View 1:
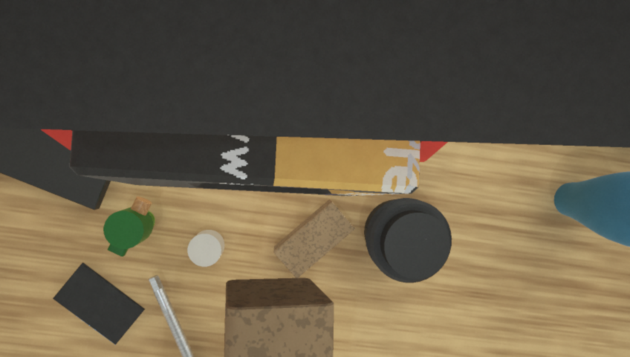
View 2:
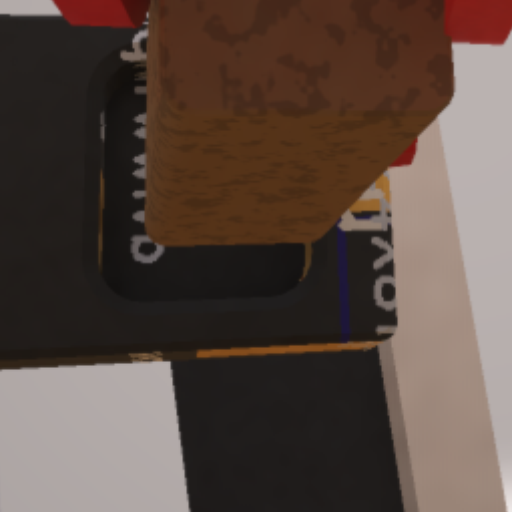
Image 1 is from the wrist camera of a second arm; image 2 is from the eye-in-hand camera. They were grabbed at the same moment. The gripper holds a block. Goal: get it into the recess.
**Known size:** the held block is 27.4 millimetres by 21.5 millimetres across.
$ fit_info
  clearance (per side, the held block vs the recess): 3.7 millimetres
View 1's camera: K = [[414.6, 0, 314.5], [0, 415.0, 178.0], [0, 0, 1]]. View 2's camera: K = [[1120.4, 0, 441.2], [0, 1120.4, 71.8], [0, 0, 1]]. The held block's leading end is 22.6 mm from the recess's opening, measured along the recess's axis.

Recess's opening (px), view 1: [267, 189]
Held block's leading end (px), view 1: [274, 290]
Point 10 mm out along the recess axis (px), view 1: [265, 234]
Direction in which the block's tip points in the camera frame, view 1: [0.02, -1.00, 0.04]
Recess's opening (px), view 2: [207, 172]
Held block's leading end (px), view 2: [237, 132]
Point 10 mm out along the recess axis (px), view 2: [210, 154]
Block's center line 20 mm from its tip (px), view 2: [254, 84]
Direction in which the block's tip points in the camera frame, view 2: [-0.26, 0.30, 0.92]
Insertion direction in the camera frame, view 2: [-0.23, 0.32, 0.92]
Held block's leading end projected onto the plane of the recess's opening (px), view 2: [227, 175]
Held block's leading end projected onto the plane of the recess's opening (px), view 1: [279, 190]

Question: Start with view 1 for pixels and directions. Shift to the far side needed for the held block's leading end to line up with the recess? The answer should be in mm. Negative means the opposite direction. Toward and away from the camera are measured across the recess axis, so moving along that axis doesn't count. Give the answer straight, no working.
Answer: -0.9

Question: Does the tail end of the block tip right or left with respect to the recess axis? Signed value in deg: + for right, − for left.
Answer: 1.9

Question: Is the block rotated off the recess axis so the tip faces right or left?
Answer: Left

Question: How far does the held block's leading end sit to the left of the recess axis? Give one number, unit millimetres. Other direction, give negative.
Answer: -2.7

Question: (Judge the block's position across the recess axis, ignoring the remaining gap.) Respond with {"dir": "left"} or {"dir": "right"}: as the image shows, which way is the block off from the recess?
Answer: {"dir": "right"}
